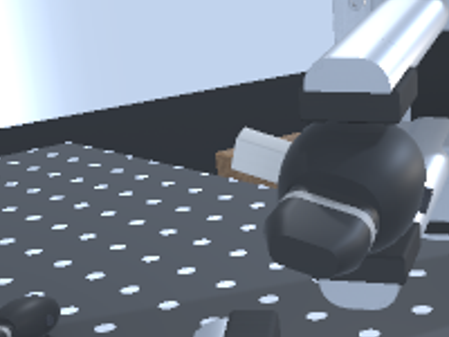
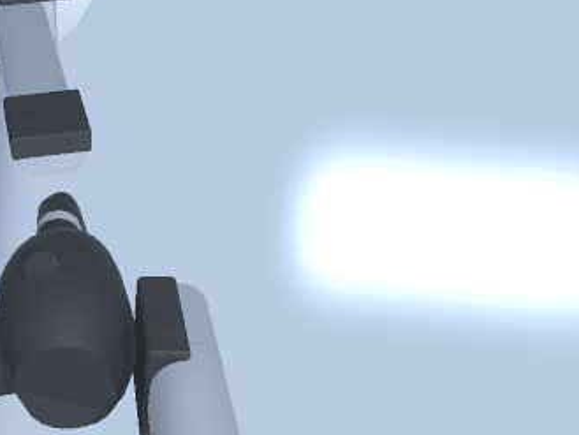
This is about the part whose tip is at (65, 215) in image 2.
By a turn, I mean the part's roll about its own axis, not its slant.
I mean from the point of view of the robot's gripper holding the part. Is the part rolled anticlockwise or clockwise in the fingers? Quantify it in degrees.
16° anticlockwise
